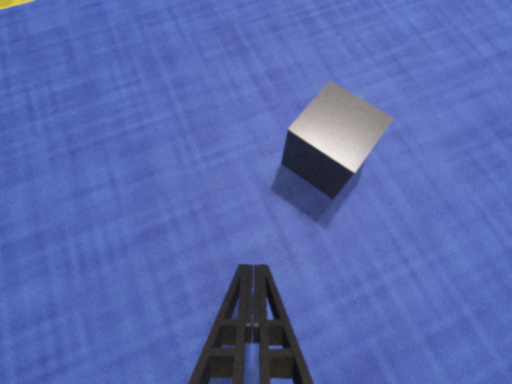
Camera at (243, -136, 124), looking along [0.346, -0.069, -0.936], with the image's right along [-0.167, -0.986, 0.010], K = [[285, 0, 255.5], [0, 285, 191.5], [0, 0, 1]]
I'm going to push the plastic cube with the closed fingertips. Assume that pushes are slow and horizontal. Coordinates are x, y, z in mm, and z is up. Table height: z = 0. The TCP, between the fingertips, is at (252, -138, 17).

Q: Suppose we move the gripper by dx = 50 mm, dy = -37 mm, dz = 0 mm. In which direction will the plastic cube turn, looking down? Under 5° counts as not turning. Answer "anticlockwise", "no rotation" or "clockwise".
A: clockwise

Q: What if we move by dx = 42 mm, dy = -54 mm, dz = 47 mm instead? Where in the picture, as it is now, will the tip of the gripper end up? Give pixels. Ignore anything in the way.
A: (421, 67)

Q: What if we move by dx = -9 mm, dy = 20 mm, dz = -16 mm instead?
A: (206, 308)

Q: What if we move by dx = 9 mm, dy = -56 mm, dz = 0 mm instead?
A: (391, 224)

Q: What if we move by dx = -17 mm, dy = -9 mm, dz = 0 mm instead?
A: (288, 316)
